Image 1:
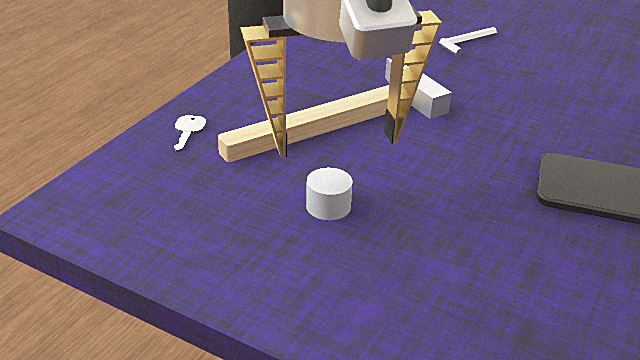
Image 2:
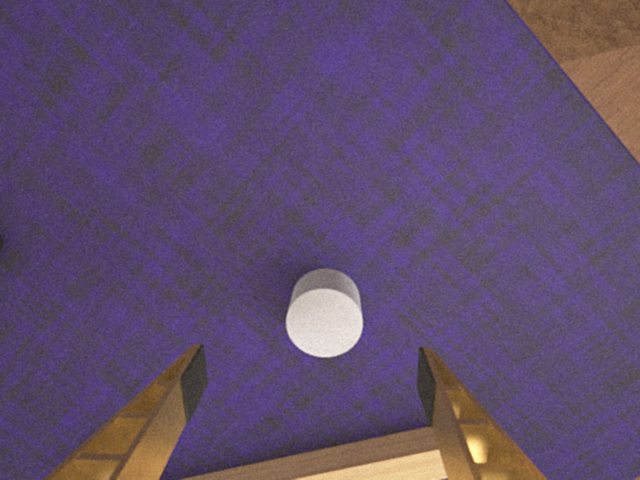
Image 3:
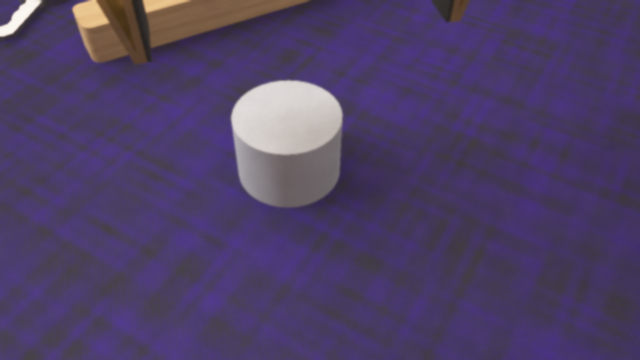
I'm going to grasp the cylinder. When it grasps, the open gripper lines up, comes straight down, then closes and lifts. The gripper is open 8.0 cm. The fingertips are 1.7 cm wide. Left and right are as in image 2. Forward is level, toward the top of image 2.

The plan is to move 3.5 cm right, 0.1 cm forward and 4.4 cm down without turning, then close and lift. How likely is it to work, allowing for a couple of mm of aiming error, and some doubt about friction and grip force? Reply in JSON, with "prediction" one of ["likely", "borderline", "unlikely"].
{"prediction": "unlikely"}
